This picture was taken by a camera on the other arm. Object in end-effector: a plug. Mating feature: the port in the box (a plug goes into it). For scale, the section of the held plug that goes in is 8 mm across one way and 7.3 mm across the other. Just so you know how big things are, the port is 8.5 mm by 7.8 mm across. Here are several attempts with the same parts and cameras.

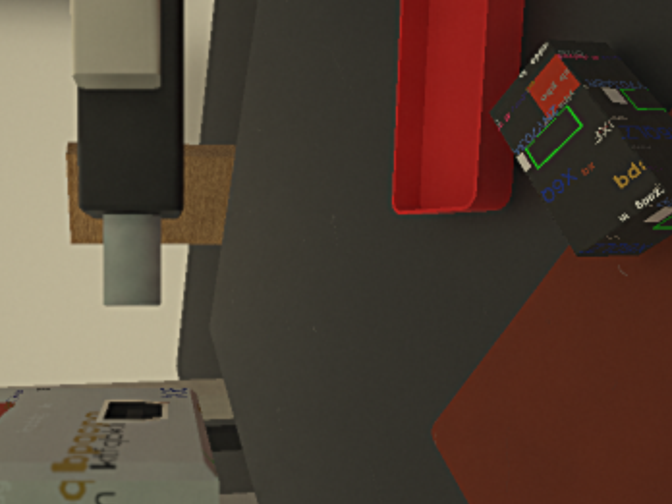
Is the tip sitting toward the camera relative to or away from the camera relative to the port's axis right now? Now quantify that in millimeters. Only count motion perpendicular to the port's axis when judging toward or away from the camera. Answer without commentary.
0 mm

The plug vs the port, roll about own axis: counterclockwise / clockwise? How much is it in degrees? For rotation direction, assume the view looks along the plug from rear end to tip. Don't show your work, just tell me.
0°

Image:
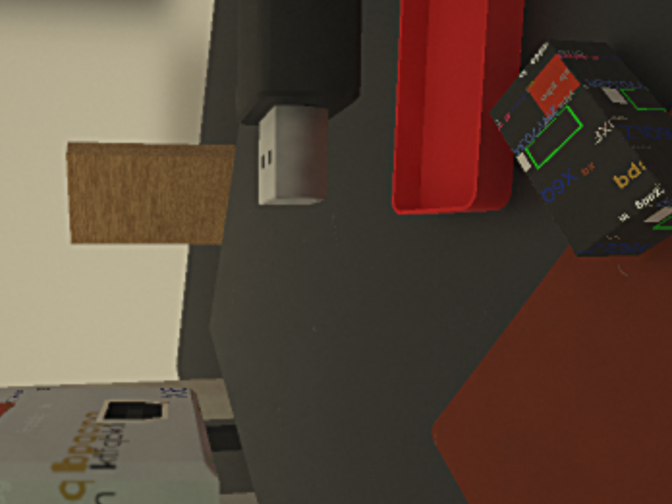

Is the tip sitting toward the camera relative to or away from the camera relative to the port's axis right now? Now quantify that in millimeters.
Away, 3 mm

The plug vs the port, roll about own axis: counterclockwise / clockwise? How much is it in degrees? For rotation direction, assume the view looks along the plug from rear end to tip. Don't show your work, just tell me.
Counterclockwise, 4°

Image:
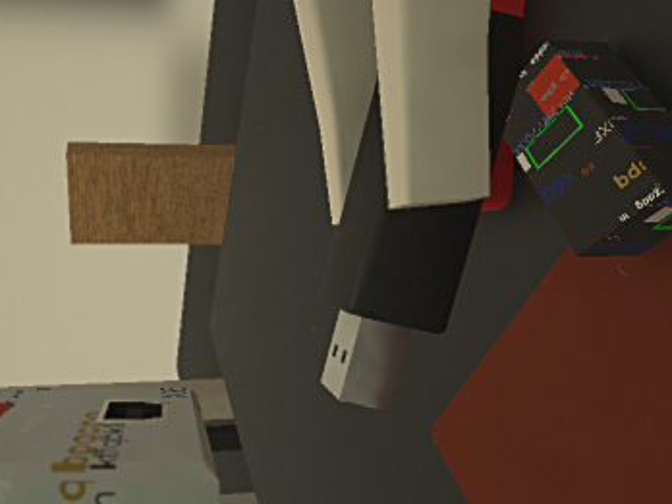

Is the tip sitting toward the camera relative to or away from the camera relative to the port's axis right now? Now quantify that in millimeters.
Away, 8 mm

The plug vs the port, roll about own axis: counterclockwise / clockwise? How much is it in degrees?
0°

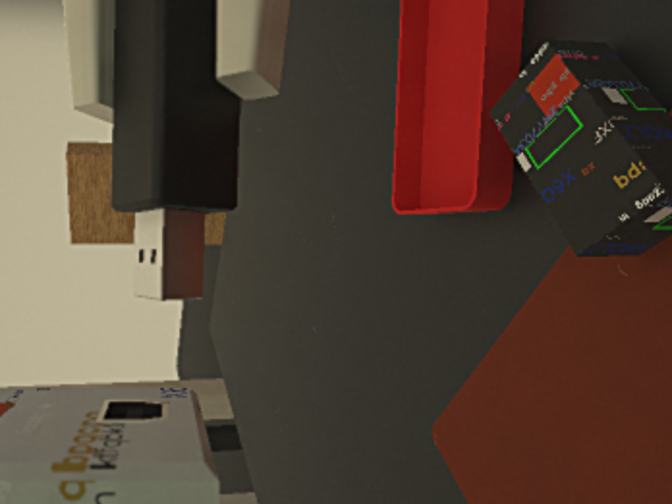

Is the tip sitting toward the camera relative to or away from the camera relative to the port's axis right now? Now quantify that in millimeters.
Away, 1 mm

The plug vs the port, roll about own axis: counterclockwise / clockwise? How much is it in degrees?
Counterclockwise, 30°

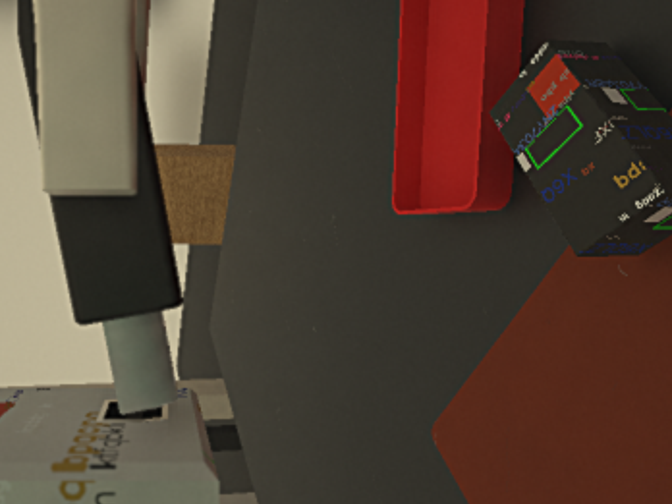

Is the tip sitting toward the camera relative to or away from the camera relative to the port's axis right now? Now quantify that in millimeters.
Toward, 3 mm

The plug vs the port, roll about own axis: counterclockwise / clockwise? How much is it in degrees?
Clockwise, 1°

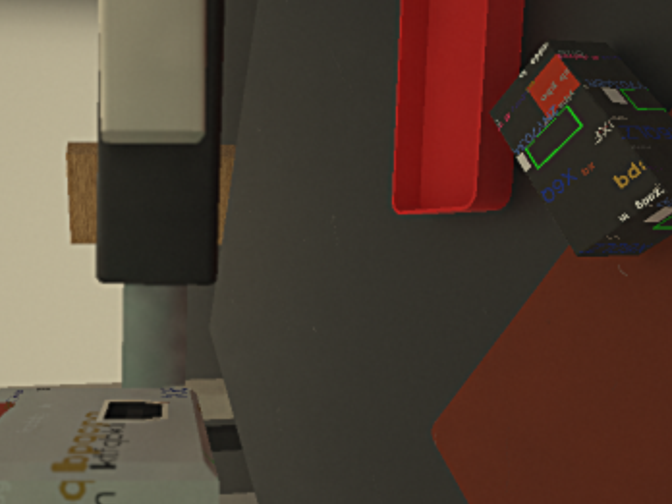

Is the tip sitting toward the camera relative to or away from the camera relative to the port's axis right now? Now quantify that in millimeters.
Toward, 8 mm

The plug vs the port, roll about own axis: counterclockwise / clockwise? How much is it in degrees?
Counterclockwise, 4°

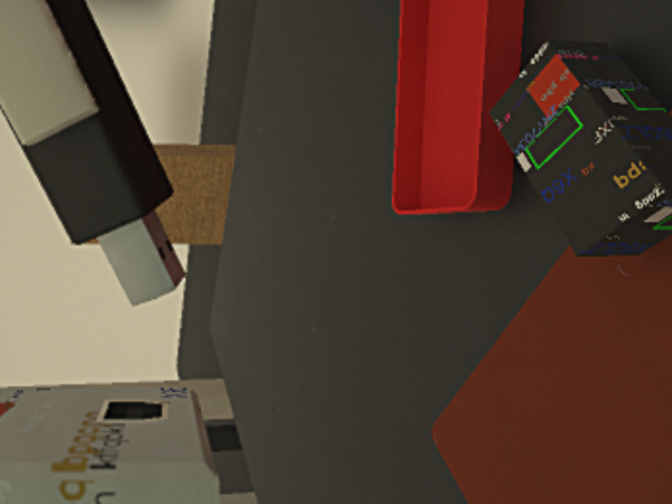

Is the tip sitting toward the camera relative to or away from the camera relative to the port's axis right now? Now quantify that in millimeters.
Away, 9 mm

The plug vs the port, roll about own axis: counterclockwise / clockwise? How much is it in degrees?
Clockwise, 23°

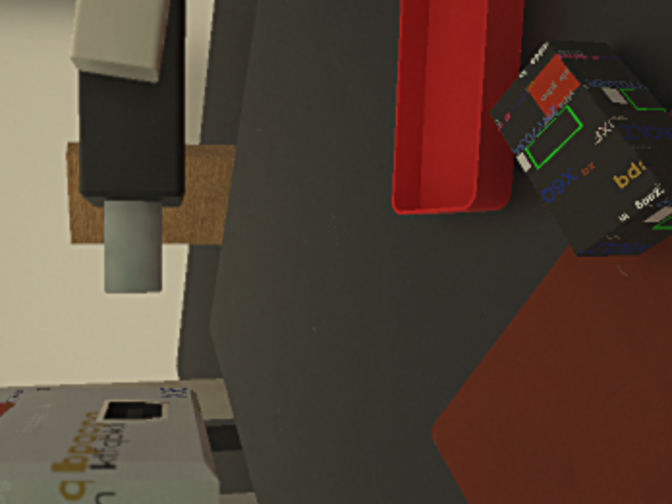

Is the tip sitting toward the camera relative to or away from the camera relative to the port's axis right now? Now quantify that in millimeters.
0 mm

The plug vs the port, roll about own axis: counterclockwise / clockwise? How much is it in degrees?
0°
